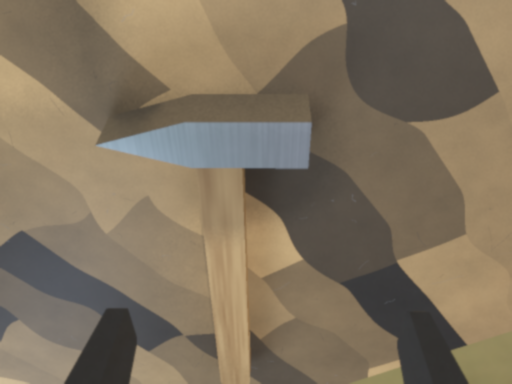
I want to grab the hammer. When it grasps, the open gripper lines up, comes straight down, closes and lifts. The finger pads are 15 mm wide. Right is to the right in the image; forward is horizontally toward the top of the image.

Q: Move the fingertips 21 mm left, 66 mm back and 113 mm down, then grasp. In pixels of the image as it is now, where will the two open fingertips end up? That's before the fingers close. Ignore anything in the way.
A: (161, 207) and (286, 207)

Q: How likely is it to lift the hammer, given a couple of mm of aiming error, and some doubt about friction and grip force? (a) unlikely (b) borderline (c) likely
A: c

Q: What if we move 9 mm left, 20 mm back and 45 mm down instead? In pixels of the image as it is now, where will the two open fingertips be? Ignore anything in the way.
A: (146, 242) and (335, 244)

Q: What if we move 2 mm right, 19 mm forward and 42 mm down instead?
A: (161, 155) and (390, 155)

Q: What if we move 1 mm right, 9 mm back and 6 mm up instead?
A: (139, 366) and (405, 370)
